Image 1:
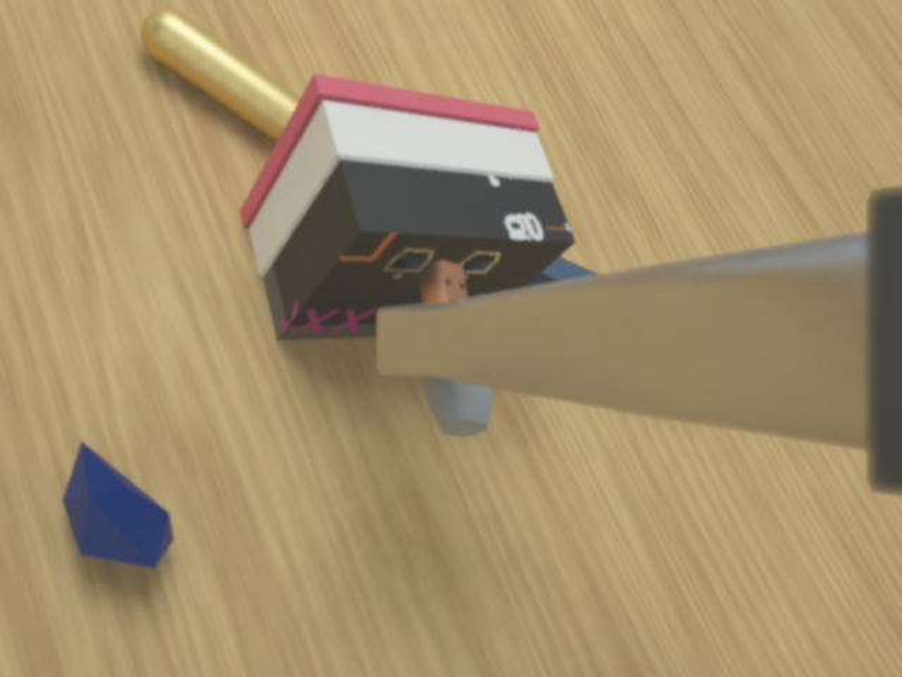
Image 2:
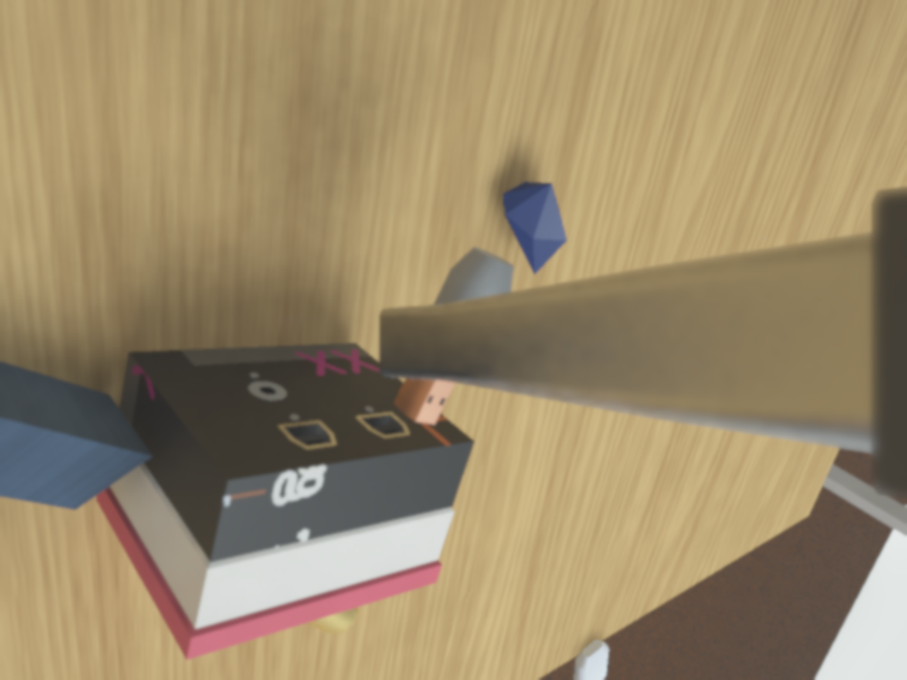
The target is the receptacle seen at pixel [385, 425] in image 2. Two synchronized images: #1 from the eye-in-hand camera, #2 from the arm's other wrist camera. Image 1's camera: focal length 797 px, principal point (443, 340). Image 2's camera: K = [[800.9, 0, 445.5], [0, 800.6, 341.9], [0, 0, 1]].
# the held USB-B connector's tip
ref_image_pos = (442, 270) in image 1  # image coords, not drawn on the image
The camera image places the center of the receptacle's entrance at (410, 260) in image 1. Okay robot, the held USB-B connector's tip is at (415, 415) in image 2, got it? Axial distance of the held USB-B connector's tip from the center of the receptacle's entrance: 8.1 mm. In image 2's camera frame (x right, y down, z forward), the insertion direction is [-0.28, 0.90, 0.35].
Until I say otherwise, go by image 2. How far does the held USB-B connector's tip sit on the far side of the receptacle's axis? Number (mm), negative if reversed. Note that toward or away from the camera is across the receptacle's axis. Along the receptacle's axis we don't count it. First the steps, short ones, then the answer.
Image 2: leading end at (415, 415), receptacle at (385, 425)
Image 1: leading end at (442, 270), receptacle at (410, 260)
Let g be the gap along the axis, d the offset away from image 2's camera, and s the offset to the right in image 2
s ≈ 5.8 mm
In image 2 it looks 3.9 mm out along the axis: 0.89 g + 0.46 d - 0.01 s = 3.9
In image 1 it looks 6.2 mm across the axis (right is positive): -0.99 d - 0.16 s = 6.2
Solving: g = 8.2 mm, d = -7.2 mm
=> -7.2

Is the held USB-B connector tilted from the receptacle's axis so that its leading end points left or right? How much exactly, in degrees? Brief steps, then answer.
Leading end at (415, 415)
30 mm back along its center line: (476, 291)
If it were straight, that would be at (454, 287)
The difference has a component of 22.9 px right
At about 4.88 px/mm, that's 22.9 / 4.88 = 4.7 mm
Its back end leans asin(4.7 / 30) = 9° that way, so its leading end points left
=> Left, 9°

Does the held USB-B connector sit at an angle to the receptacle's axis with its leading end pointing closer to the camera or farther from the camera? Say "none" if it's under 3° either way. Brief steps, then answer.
If it were straight, the held USB-B connector would be seen about 64° from end-on
It's seen about 72° from end-on
Its back end leans 72 - 64 = 8° farther from the camera, so its leading end points closer to the camera
=> Closer

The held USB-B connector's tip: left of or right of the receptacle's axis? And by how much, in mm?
Right, 5.8 mm

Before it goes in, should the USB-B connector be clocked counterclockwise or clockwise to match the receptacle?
counterclockwise

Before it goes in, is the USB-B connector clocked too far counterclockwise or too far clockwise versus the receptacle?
clockwise
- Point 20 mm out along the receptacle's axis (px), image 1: (434, 336)
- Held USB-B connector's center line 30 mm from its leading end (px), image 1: (459, 392)
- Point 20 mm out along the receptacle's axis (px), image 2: (408, 346)
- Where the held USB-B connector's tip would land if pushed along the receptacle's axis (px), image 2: (405, 447)
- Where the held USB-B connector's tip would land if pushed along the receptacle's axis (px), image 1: (433, 239)
